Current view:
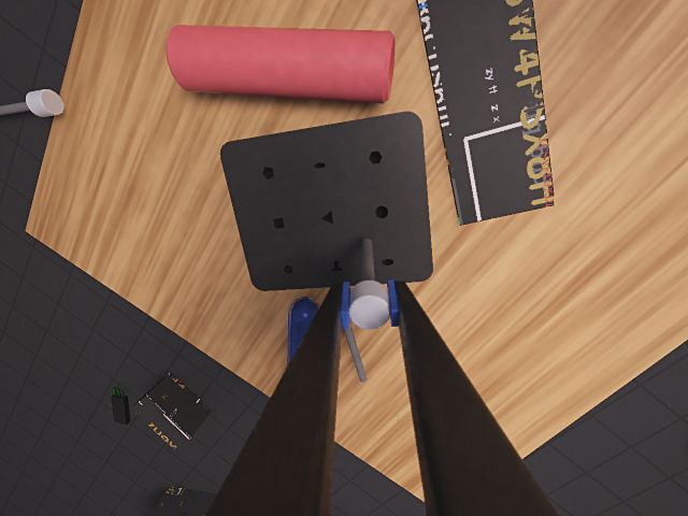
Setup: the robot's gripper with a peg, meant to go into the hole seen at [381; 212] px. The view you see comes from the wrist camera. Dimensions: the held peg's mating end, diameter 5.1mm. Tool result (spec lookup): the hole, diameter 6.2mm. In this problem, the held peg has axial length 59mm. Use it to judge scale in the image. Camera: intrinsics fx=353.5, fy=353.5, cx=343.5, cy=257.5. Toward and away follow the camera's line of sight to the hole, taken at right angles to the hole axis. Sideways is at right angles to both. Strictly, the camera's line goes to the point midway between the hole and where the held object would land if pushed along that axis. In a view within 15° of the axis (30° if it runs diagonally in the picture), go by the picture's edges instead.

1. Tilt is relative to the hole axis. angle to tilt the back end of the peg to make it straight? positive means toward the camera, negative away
+3°
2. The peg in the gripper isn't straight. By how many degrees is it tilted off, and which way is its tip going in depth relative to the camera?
3°, tip toward the camera
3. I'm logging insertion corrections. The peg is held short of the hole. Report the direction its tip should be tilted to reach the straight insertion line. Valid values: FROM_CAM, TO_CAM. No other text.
FROM_CAM
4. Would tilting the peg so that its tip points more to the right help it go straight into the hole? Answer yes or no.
yes
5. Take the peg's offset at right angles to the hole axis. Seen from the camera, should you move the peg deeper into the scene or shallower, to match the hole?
Shallower
